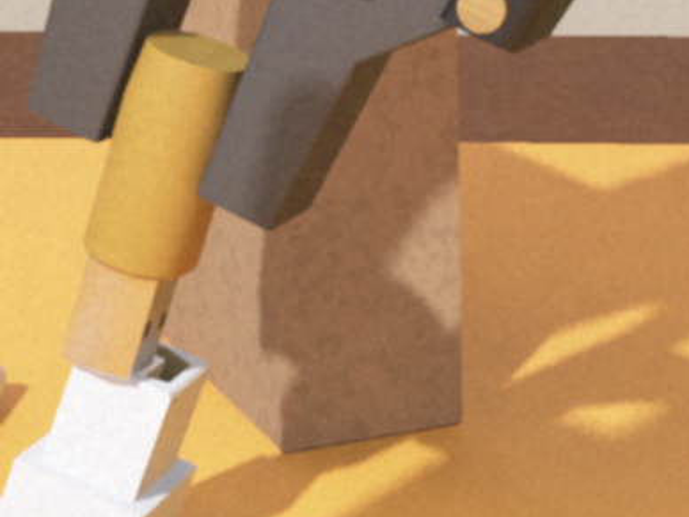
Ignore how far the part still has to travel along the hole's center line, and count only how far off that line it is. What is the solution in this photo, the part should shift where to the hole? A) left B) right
B
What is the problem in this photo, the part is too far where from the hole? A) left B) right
A
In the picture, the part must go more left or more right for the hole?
More right
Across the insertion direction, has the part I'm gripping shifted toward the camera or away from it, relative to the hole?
It has shifted toward the camera.
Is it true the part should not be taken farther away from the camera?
No
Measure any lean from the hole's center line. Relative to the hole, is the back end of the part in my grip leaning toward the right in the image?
No
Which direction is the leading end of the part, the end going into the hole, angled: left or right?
right
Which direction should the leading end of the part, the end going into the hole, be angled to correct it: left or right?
left
